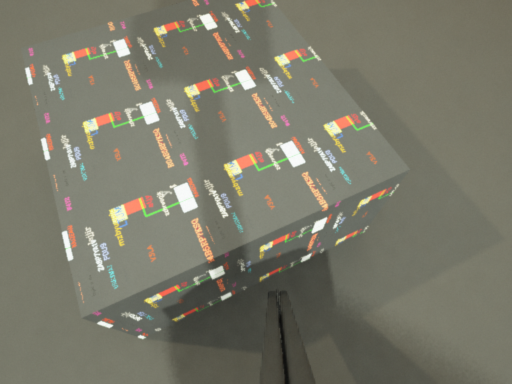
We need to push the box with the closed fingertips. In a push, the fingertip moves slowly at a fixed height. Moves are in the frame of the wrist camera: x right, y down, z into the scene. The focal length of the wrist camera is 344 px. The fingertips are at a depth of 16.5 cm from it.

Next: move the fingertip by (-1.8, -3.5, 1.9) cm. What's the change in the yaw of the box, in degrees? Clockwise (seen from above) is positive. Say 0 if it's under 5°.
0
